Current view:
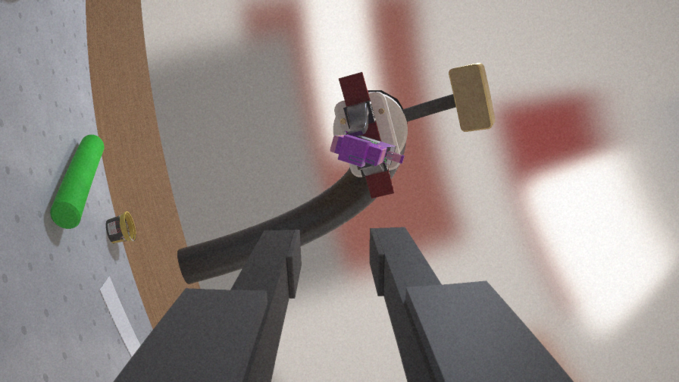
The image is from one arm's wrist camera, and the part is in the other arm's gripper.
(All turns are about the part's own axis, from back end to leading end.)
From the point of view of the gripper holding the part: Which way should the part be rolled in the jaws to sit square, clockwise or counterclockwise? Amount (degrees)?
29.7° clockwise
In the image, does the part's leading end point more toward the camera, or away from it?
toward
